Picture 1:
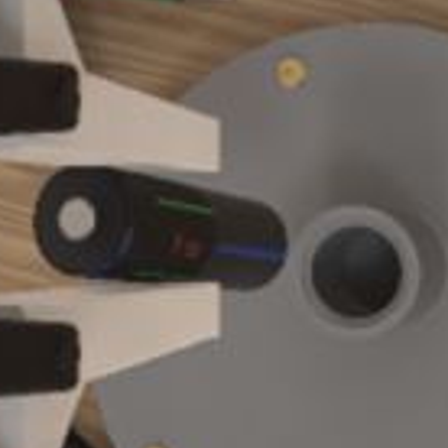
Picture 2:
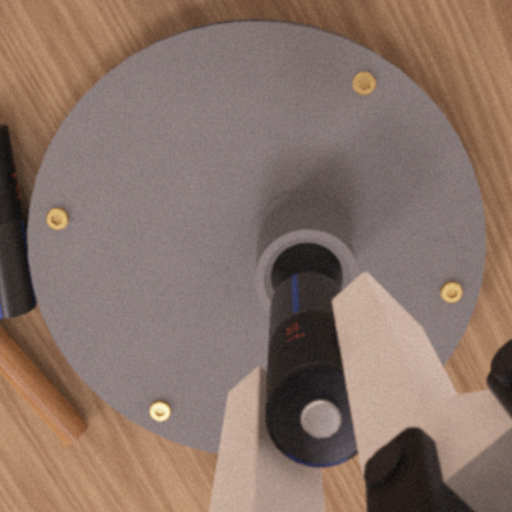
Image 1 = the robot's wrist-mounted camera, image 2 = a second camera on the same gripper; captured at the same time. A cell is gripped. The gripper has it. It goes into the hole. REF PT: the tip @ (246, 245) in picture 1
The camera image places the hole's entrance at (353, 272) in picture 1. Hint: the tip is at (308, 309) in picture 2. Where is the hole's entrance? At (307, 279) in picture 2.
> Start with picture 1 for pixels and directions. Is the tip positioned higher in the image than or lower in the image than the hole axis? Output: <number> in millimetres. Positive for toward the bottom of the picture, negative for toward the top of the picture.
-5.3
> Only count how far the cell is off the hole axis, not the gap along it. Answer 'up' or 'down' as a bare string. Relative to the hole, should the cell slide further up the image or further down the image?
down
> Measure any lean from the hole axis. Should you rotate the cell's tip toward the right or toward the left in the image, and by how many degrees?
Toward the left, 5°
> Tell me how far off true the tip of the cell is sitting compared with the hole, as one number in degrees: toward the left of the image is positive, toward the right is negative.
-5°
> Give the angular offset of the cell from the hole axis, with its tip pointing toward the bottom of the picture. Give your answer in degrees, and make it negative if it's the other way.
4
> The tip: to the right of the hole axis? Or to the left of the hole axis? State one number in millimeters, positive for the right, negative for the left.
-7.2
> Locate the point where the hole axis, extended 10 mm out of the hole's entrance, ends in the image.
(339, 274)
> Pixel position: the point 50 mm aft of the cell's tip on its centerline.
(80, 219)
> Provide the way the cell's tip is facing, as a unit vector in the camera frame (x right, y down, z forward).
[0.43, 0.08, 0.90]
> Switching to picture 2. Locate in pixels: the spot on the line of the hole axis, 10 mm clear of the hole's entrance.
(308, 295)
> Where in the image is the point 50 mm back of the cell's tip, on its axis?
(320, 416)
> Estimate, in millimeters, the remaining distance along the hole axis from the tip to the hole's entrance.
39.2 mm
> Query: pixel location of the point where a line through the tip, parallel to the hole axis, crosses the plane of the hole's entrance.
(302, 242)
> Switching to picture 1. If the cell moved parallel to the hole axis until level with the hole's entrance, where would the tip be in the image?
(315, 242)
